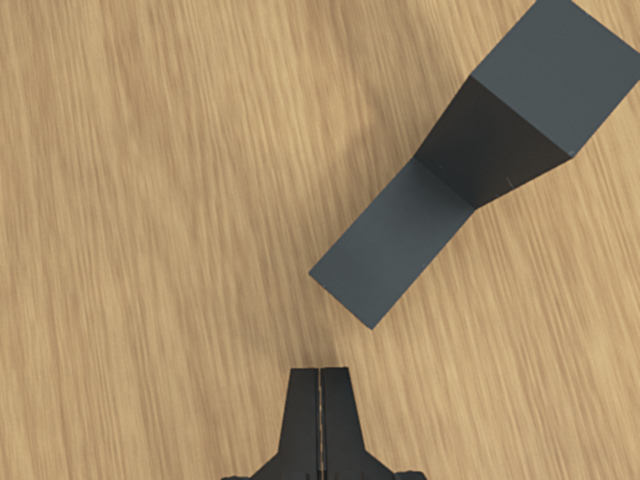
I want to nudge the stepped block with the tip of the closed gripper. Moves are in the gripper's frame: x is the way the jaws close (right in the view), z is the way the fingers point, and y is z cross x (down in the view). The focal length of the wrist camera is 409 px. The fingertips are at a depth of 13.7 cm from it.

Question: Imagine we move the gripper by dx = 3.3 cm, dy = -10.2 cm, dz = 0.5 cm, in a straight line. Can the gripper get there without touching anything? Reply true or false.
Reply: false
